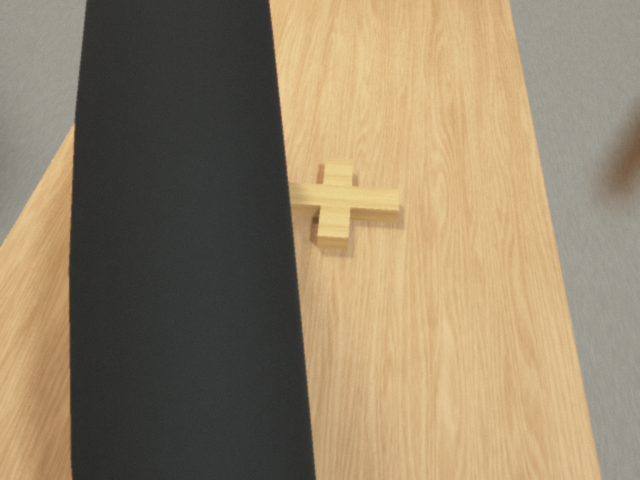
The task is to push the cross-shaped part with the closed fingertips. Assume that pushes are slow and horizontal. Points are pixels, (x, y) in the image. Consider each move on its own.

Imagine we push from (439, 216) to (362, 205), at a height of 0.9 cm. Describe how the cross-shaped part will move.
It slides along with almost no turn.

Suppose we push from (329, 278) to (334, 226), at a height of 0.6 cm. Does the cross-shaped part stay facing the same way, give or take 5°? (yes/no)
yes

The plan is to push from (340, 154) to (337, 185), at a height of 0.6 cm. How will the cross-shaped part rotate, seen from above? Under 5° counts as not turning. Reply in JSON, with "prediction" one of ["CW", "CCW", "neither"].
{"prediction": "neither"}

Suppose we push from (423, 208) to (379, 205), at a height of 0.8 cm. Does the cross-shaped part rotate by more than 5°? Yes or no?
No

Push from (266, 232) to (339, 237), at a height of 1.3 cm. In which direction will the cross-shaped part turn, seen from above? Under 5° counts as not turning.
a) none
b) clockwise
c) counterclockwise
c

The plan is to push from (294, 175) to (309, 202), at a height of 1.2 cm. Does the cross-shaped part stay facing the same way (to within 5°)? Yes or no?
No

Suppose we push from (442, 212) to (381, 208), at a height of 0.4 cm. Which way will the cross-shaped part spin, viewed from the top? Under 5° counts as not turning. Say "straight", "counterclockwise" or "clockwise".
straight

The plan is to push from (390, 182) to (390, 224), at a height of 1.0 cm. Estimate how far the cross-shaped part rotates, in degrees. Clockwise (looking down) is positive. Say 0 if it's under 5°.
34

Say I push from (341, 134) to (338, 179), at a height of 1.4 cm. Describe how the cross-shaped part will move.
It slides along with almost no turn.

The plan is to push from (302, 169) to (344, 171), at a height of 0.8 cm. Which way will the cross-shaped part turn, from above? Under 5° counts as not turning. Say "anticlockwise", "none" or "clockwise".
clockwise

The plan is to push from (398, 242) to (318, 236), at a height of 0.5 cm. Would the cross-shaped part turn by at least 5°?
Yes.

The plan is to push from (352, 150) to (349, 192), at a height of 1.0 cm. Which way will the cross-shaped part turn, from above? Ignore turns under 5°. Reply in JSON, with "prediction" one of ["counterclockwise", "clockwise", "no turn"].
{"prediction": "clockwise"}

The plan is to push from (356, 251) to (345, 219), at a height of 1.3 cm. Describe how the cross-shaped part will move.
It slides, and turns clockwise by about 10° (seen from above).

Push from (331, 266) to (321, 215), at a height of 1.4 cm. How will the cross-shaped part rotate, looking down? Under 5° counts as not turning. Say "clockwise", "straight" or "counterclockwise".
clockwise
